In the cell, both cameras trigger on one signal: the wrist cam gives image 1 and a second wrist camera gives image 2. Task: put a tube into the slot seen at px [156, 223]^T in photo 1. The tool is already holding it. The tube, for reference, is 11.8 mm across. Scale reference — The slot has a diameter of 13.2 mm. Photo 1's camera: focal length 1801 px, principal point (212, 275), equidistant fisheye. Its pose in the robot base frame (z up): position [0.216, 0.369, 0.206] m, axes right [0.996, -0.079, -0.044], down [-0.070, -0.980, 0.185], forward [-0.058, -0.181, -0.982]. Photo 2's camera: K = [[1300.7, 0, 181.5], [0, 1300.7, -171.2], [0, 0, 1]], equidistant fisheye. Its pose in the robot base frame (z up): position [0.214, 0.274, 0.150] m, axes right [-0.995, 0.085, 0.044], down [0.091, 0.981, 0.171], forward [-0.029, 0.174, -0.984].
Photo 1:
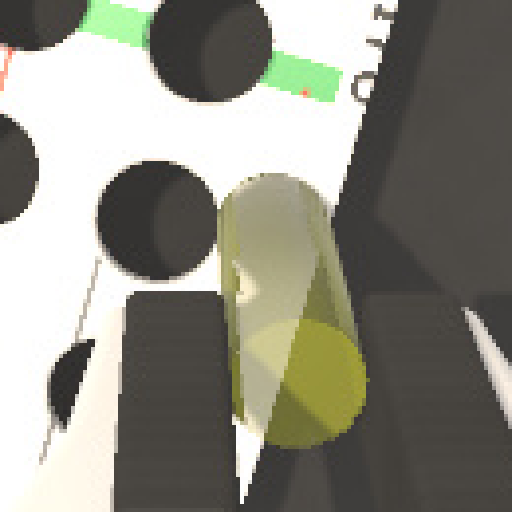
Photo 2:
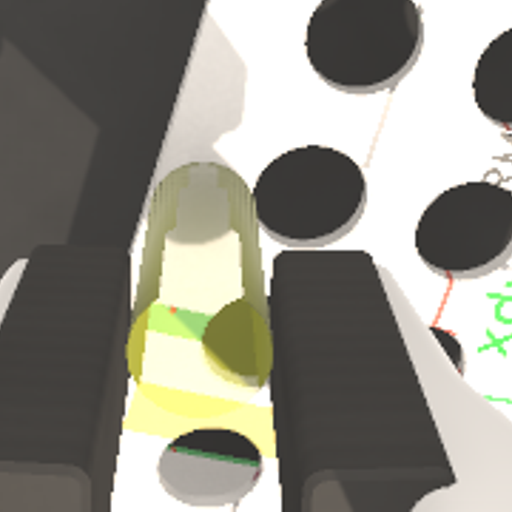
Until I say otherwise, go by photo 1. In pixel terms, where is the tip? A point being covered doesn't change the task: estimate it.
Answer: (271, 223)
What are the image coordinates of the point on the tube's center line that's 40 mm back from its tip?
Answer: (296, 378)
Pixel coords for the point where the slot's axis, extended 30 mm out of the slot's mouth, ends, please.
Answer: (132, 275)
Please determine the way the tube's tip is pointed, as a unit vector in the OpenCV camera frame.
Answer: [-0.02, -0.35, 0.94]
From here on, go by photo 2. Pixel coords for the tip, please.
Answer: (202, 210)
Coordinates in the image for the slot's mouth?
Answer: (310, 200)
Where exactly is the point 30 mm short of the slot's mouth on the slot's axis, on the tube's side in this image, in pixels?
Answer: (354, 340)
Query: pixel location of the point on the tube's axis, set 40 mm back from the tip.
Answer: (200, 348)
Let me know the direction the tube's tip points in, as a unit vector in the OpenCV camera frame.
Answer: [0.02, 0.00, 1.00]
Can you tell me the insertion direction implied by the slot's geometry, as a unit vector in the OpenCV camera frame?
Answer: [-0.04, -0.17, 0.98]
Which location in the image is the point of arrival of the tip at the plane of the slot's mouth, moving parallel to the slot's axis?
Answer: (202, 205)
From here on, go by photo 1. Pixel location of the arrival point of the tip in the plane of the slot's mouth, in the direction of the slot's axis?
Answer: (272, 221)
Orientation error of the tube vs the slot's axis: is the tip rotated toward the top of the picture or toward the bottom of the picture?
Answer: up
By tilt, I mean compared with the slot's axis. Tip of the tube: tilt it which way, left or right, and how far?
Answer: 3.7° to the right
